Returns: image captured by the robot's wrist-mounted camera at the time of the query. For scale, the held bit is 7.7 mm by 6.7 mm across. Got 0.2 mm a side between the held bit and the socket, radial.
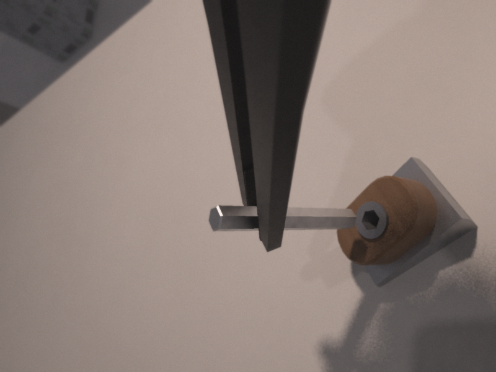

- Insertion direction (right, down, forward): [0.81, 0.10, 0.57]
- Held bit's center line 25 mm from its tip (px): (297, 218)
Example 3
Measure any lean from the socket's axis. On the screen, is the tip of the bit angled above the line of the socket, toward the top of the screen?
Yes
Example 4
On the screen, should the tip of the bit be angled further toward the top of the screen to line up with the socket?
No
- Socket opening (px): (370, 220)
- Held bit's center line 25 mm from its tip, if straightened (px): (298, 215)
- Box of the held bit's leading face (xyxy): [342, 210, 356, 227]
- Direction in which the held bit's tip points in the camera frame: [0.82, 0.05, 0.57]
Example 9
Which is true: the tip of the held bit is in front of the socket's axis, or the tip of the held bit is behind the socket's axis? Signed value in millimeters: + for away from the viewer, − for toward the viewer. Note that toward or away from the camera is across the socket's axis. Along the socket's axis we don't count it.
2.3
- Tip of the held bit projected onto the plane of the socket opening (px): (365, 220)
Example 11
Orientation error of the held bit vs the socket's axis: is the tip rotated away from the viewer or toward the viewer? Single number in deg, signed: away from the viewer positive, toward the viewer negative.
0
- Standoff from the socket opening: 9.0 mm
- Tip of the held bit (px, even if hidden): (349, 219)
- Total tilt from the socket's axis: 3°
